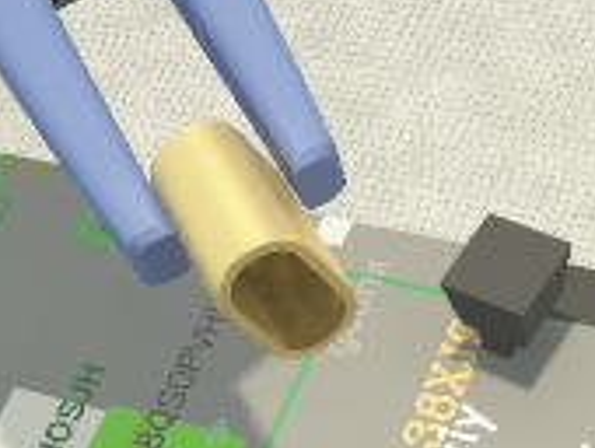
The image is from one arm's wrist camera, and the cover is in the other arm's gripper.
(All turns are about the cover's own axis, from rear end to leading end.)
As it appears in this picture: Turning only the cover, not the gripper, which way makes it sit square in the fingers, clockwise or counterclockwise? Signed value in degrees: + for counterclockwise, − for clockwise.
-19
